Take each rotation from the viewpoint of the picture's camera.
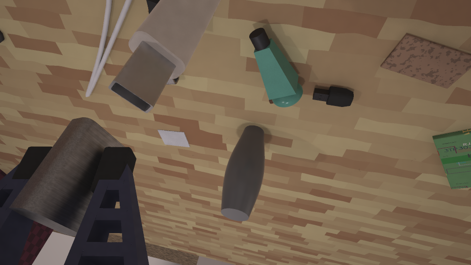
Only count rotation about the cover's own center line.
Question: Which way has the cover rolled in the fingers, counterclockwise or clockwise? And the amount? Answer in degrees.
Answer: 25° counterclockwise

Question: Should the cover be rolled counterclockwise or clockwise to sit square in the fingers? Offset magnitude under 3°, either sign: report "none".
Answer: clockwise
